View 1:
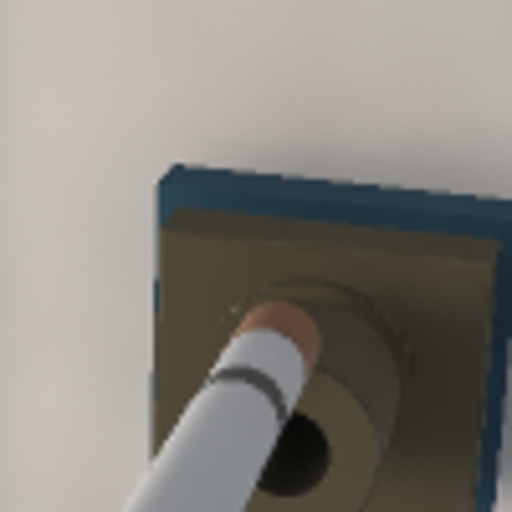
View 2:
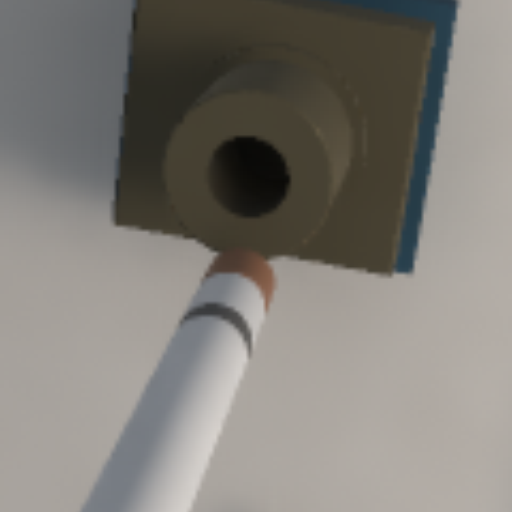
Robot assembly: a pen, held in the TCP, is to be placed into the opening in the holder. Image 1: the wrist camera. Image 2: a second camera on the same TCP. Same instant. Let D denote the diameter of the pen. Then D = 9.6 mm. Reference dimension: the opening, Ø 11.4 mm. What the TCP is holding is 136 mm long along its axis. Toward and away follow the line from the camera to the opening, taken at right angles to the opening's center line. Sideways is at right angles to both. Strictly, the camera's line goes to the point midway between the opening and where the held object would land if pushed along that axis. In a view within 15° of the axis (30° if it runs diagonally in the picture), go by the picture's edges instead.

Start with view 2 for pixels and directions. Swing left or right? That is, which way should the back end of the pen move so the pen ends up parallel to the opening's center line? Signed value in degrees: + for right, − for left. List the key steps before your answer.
Leading end at [241, 279]
50 mm back along its center line: [189, 395]
If it were straight, that would be at [179, 389]
The difference has a component of 11.2 px right
At about 8.75 px/mm, that's 11.2 / 8.75 = 1.3 mm
Its back end leans asin(1.3 / 50) = 1° that way, so its leading end points left
Answer: -1
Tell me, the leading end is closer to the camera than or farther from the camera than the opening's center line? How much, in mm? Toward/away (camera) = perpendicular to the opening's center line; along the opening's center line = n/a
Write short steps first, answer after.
View 2: leading end at [241, 279], opening at [248, 177]
View 1: leading end at [281, 338], opening at [283, 453]
Let g be the gap along the axis, d the offset away from view 2's camera, and s the offset to the right in view 2
s ≈ 6.6 mm
In view 2 it looks 12.3 mm out along the axis: 0.25 g + 0.97 d - 0.05 s = 12.3
In view 1 it looks -12.7 mm out along the axis: 0.35 g - 0.93 d - 0.1 s = -12.7
Solving: g = 0.1 mm, d = 13.0 mm
Answer: 13.0 mm farther
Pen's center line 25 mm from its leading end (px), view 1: [246, 399]
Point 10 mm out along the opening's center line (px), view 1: [272, 481]
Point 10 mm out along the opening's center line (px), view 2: [237, 192]
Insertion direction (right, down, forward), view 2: [-0.01, -0.39, 0.92]
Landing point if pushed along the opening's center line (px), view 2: [242, 279]
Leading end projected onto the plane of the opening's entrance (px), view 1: [281, 338]
